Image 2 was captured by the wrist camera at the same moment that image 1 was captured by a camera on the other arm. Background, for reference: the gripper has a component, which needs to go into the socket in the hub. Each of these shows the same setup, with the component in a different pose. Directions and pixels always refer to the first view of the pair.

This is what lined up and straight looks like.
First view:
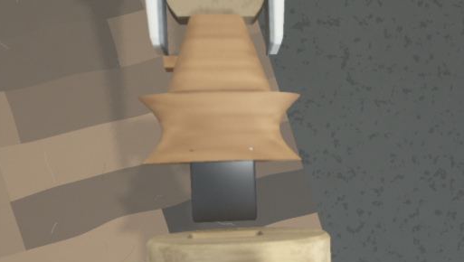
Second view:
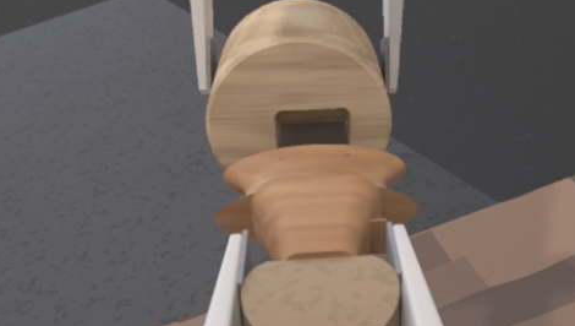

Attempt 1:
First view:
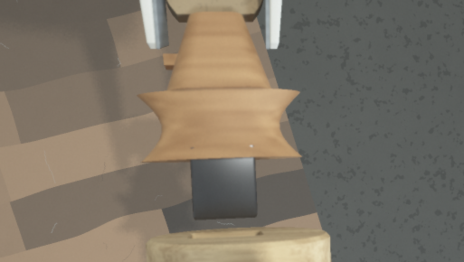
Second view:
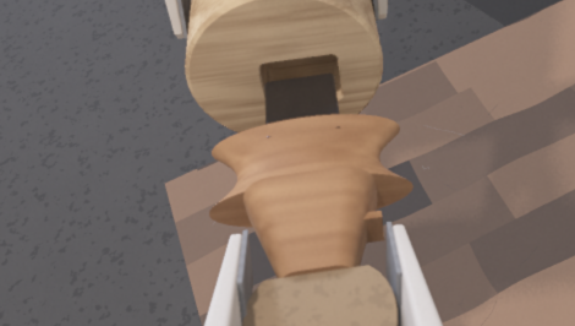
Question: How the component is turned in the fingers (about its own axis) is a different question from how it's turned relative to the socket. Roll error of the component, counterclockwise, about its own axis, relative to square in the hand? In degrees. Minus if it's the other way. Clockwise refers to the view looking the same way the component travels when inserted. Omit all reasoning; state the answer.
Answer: 6
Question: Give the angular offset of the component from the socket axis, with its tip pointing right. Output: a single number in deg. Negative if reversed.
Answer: 0
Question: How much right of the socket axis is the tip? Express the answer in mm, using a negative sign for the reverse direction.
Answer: 0.2
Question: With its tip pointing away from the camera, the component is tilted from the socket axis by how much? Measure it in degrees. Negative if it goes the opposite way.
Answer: 0
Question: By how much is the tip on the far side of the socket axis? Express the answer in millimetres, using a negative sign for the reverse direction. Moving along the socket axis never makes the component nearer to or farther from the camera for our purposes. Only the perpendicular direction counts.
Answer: 0.2
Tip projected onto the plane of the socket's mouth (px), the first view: x=226, y=234
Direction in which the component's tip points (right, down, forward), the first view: [0.04, 1.00, 0.08]
